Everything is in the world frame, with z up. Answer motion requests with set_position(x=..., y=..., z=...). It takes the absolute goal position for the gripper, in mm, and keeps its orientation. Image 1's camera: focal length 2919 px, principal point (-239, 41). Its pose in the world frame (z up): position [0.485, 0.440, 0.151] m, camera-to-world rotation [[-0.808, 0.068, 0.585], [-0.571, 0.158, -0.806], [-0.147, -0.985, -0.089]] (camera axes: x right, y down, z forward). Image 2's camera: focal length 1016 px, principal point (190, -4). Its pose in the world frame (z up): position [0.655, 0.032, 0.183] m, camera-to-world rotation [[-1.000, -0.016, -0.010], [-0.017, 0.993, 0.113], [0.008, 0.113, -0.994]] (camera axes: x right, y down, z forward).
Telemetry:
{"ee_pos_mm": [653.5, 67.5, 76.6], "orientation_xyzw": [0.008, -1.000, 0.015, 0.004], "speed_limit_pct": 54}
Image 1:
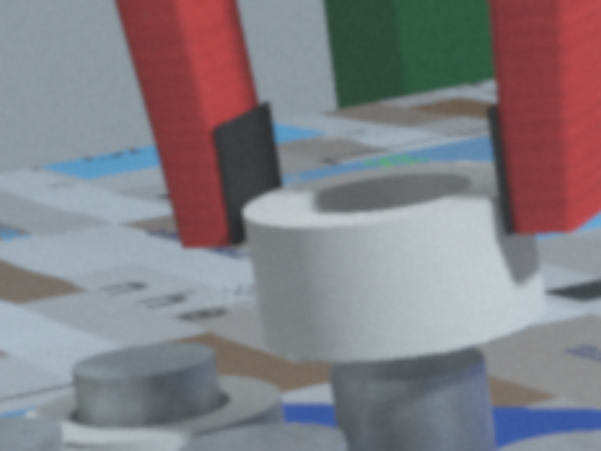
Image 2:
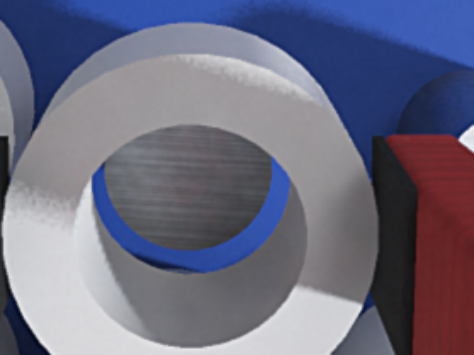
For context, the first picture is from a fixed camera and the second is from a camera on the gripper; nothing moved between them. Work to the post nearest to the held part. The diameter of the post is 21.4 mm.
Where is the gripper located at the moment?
[653.5, 67.5, 76.6]
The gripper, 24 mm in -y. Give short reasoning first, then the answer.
Now at [653.5, 67.5, 76.6]
Move by [0.0, -24.0, 0.0]
x: 653.5 + 0.0 = 653.5
y: 67.5 - 24.0 = 43.5
z: 76.6 + 0.0 = 76.6
Answer: set_position(x=653.5, y=43.5, z=76.6)
